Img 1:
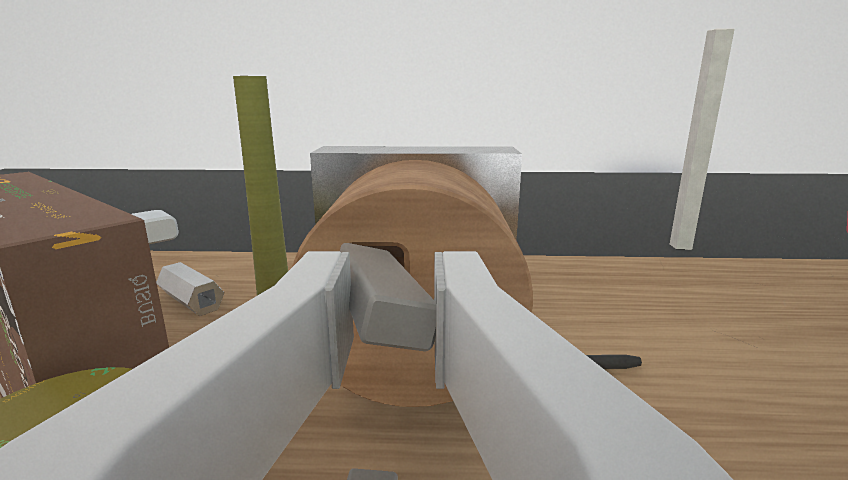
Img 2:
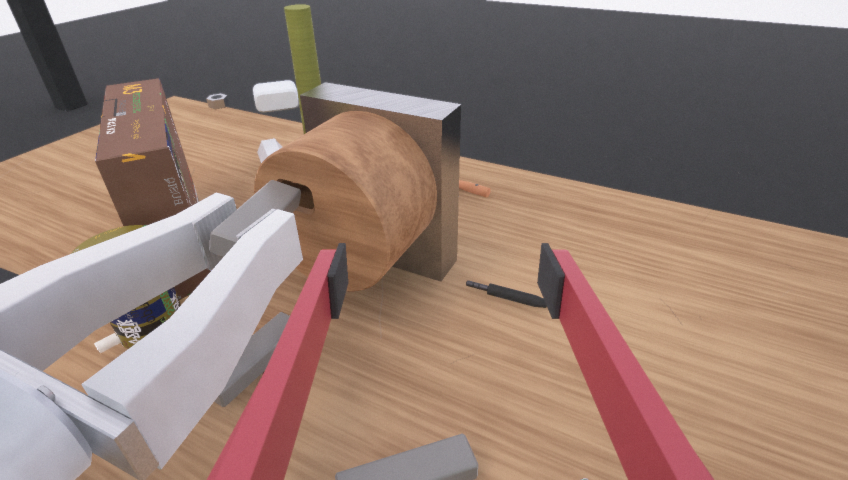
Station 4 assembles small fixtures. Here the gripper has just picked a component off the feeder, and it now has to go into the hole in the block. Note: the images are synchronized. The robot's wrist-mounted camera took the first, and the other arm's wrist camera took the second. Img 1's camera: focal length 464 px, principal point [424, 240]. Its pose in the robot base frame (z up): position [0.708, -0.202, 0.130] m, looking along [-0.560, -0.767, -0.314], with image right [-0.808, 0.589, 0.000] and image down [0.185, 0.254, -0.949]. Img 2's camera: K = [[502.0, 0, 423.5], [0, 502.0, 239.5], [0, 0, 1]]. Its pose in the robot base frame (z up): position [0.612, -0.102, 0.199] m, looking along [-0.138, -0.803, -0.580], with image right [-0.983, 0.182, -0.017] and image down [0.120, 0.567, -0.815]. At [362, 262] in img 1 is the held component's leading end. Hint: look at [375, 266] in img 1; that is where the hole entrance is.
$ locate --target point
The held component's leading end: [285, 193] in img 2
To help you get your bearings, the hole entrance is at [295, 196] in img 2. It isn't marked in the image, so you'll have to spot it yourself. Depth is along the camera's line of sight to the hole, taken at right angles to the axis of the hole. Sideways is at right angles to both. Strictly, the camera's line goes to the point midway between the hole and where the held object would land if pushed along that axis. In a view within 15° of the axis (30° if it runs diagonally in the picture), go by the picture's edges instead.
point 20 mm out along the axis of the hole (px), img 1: [366, 292]
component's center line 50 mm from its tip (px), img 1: [397, 316]
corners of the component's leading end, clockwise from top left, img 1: [343, 244], [387, 253], [381, 278], [337, 271]
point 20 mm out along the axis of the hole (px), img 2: [267, 216]
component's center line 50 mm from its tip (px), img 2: [234, 242]
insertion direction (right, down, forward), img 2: [0.45, -0.52, 0.72]
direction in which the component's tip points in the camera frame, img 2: [0.17, -0.48, 0.86]
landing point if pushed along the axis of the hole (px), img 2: [288, 190]
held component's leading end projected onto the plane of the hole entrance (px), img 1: [364, 259]
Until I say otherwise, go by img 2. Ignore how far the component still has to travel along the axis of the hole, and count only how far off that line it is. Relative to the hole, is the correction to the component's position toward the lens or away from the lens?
Toward the lens
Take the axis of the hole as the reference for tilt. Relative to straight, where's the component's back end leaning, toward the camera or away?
It's leaning toward the camera.
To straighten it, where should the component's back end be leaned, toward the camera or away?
It should be leaned away from the camera.
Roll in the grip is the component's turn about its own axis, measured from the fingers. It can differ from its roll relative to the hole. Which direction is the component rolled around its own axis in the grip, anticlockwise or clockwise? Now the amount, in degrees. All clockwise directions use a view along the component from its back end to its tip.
clockwise, 14.7°
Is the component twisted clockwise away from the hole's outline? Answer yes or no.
Yes
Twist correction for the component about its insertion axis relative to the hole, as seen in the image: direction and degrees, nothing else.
counterclockwise 15.6°
